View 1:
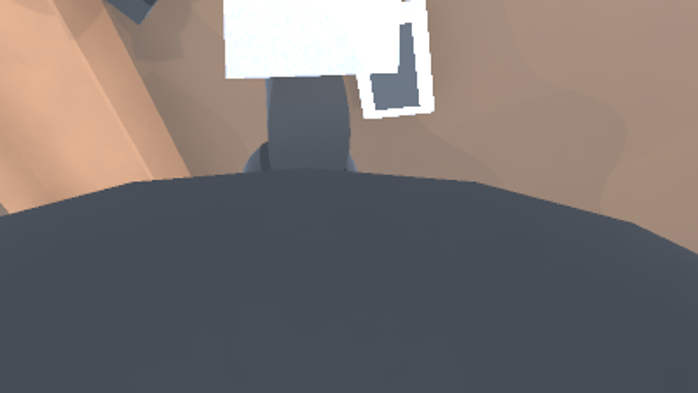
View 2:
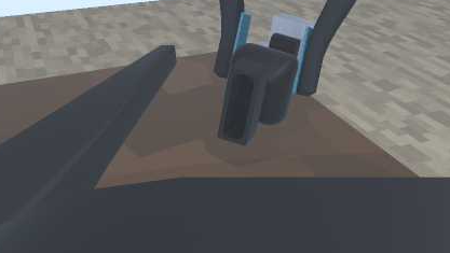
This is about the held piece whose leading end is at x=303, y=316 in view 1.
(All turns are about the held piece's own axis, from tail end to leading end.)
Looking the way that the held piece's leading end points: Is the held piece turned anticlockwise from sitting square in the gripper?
Yes

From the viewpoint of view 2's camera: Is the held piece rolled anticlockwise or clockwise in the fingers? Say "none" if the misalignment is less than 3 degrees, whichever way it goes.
Clockwise

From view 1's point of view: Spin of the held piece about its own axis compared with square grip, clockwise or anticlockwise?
Anticlockwise

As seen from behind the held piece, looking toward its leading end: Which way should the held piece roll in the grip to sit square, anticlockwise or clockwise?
Clockwise
